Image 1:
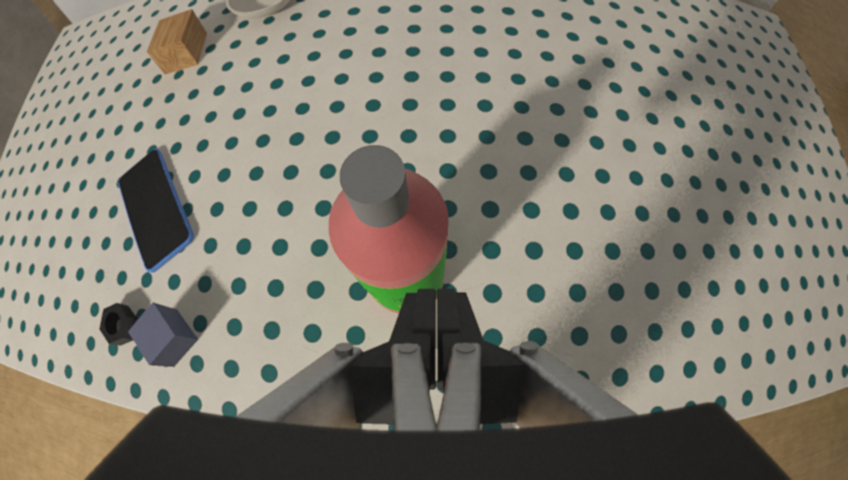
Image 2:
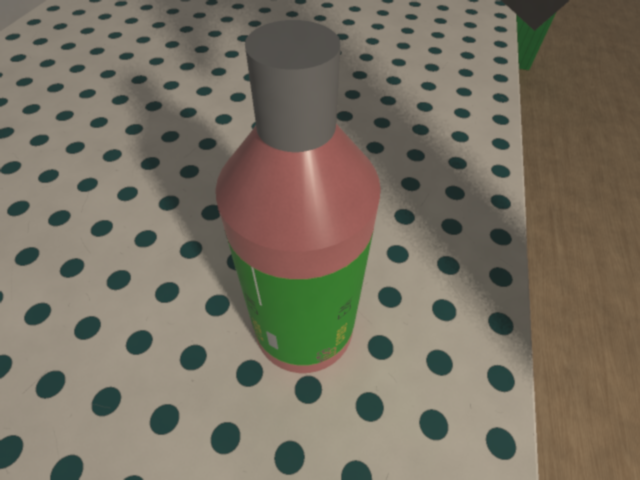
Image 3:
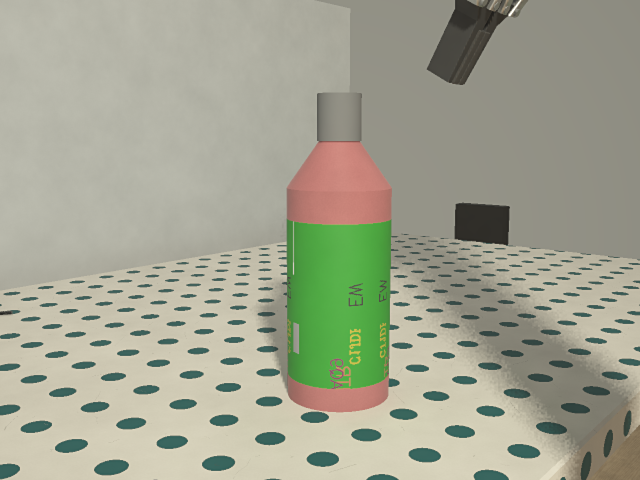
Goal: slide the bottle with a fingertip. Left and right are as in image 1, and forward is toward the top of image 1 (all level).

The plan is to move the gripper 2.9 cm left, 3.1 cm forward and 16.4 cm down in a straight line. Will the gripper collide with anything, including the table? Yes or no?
Yes
